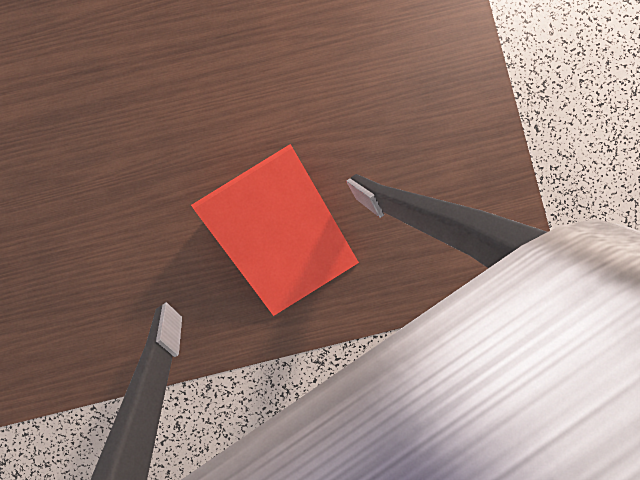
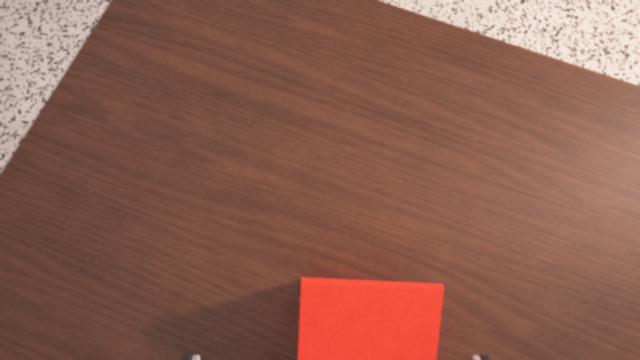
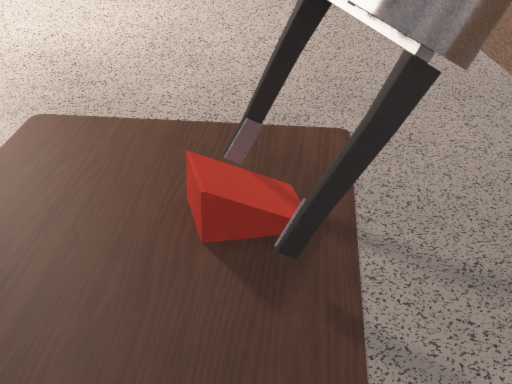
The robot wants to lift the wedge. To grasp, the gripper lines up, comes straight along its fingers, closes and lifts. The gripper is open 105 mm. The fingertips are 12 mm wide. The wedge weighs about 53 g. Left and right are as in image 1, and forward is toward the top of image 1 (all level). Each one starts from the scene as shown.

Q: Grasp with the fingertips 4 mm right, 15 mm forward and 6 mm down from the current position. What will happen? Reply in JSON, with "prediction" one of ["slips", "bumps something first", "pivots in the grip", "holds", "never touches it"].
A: {"prediction": "holds"}

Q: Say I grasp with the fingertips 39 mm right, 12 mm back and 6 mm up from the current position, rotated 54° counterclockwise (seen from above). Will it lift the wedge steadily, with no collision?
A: No.

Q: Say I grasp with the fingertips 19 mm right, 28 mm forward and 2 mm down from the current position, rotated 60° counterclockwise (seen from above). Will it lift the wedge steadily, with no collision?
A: No.

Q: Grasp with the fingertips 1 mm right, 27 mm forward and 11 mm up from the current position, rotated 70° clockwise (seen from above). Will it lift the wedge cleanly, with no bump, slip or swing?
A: No.

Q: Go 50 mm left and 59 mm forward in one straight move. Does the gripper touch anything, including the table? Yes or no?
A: No

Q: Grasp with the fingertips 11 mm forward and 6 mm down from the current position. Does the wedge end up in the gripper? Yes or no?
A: Yes

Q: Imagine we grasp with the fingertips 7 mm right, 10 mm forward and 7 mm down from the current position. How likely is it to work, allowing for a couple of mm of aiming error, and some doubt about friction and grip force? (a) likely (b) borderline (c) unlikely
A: a

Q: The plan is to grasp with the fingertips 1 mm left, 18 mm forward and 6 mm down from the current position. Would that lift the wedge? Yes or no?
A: Yes

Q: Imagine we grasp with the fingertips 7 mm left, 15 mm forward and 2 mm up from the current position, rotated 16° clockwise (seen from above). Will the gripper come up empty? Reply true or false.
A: false
